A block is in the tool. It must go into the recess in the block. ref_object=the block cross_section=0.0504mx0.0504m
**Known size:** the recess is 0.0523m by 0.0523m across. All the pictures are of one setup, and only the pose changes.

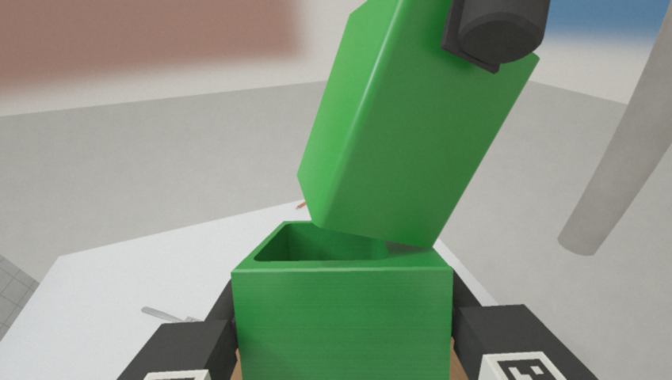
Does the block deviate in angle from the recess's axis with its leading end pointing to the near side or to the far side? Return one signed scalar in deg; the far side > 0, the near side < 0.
10.3

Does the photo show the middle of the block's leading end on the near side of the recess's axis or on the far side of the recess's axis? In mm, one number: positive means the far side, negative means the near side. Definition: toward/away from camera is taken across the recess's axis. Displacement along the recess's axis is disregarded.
-6.1

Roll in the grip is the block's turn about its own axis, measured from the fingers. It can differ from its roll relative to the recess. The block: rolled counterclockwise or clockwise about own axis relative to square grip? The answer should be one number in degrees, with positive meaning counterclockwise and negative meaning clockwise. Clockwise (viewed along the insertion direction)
5.5
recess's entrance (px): (326, 237)
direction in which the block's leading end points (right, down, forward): [-0.35, 0.89, 0.30]

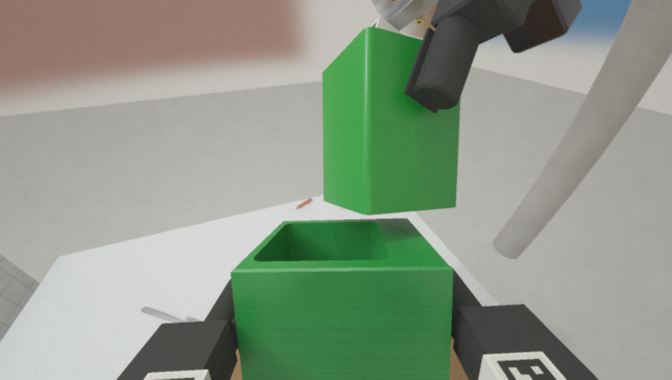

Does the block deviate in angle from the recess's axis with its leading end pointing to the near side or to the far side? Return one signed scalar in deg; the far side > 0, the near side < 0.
-3.2

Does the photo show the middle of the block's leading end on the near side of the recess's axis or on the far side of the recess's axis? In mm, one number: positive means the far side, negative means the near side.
16.2

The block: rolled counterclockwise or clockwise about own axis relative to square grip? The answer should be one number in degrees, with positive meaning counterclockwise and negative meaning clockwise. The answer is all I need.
-0.1
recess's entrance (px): (326, 237)
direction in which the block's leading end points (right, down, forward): [0.00, 1.00, 0.10]

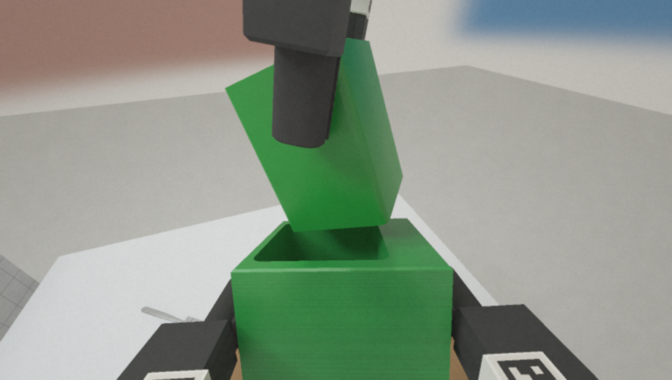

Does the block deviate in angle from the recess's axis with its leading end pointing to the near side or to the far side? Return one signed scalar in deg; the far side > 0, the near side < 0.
14.3

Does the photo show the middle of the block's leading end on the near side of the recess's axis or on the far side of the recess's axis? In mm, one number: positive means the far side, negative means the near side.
18.4

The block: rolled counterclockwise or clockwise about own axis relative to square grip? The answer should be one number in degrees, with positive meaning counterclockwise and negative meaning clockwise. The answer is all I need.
-11.4
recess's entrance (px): (326, 237)
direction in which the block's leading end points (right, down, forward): [0.32, 0.87, 0.37]
